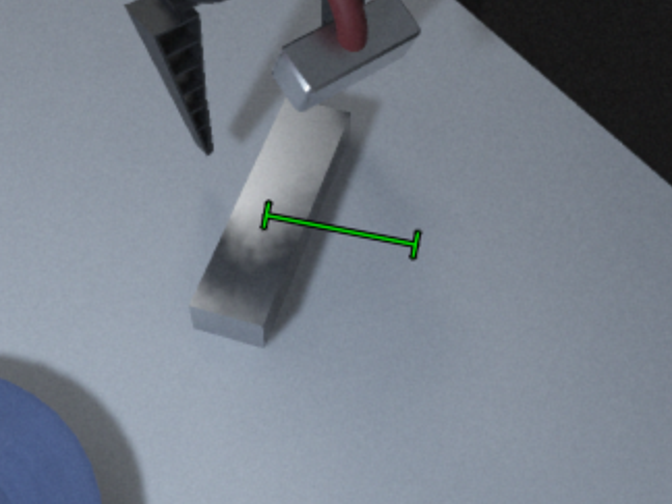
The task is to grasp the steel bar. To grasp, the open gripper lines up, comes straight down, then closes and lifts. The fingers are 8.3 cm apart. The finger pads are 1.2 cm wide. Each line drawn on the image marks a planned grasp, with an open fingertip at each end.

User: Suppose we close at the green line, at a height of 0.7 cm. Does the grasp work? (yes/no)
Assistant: no
